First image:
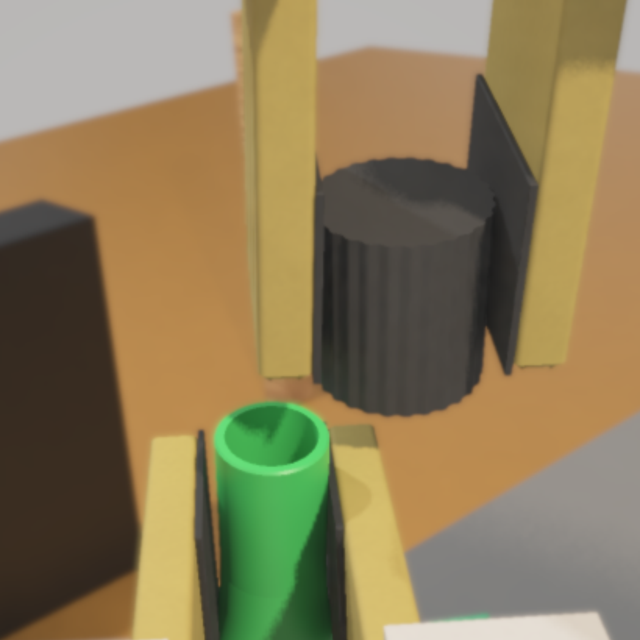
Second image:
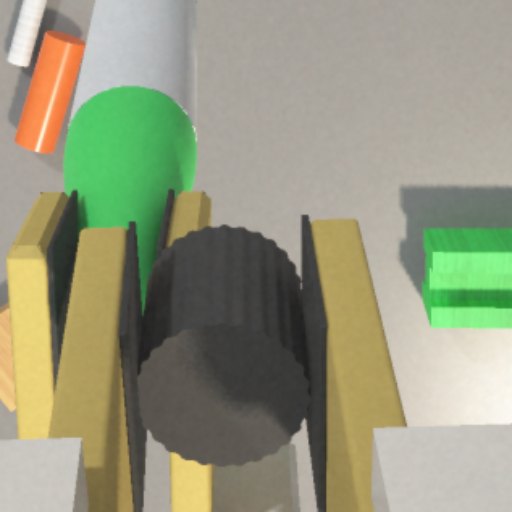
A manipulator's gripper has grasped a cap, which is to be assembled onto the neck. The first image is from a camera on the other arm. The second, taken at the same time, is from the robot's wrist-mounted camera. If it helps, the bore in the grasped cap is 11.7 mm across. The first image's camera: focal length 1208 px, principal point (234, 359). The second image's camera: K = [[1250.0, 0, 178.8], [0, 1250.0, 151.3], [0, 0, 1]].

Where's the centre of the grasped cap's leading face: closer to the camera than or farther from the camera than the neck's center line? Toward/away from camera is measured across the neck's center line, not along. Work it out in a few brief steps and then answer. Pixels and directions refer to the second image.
The second image: leading end at (224, 292), neck at (111, 349)
The first image: leading end at (396, 364), neck at (271, 435)
Let g be the gap along the axis, d the offset away from the second image's camera, and s the offset to the right in the second image
s ≈ 12.0 mm
In the second image it looks -7.0 mm out along the axis: 0.57 g + 0.82 d - 0.06 s = -7.0
In the first image it looks 6.7 mm out along the axis: 0.77 g - 0.64 d - 0.01 s = 6.7
Solving: g = 1.6 mm, d = -8.8 mm
Final answer: Closer
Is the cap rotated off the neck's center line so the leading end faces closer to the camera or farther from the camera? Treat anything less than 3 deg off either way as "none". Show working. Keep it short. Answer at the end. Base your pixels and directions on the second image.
Leading end at (224, 292)
10 mm back along its center line: (223, 347)
If it were straight, that would be at (226, 346)
The difference has a component of 0.4 px farther from the camera
At about 8.45 px/mm, that's 0.4 / 8.45 = 0.0 mm
Its tail end leans asin(0.0 / 10) = 0° that way
Final answer: none
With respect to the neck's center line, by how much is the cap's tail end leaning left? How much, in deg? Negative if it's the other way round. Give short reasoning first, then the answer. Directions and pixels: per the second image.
Leading end at (224, 292)
10 mm back along its center line: (223, 347)
If it were straight, that would be at (226, 346)
The difference has a component of 3.4 px left
At about 10.14 px/mm, that's 3.4 / 10.14 = 0.3 mm
Its tail end leans asin(0.3 / 10) = 2° that way, so its leading end points right
Final answer: 2
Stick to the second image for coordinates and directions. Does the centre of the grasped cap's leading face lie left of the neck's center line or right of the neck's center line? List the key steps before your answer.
Leading end at (224, 292), neck at (111, 349)
Gap along the axis ≈ 1.6 mm
Pushed straight on, it lands at (223, 284)
Its miss has a component of 110.4 px right
Scale that way ≈ 9.22 px/mm
Offset = 110.4 / 9.22 = 12.0 mm
Final answer: Right
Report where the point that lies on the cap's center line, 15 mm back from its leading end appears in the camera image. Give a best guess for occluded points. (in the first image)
(400, 229)
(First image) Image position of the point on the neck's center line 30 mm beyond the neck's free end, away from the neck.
(268, 136)
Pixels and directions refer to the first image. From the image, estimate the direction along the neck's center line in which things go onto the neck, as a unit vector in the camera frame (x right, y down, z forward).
[0.03, 0.81, 0.59]
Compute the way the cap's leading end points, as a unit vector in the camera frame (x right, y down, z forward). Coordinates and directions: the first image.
[0.06, 0.81, 0.59]
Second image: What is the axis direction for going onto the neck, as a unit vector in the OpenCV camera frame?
[0.01, -0.43, 0.90]
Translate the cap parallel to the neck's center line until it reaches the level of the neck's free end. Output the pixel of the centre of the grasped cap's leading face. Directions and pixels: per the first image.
(395, 378)
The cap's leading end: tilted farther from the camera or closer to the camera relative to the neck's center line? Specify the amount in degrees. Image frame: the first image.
0 deg
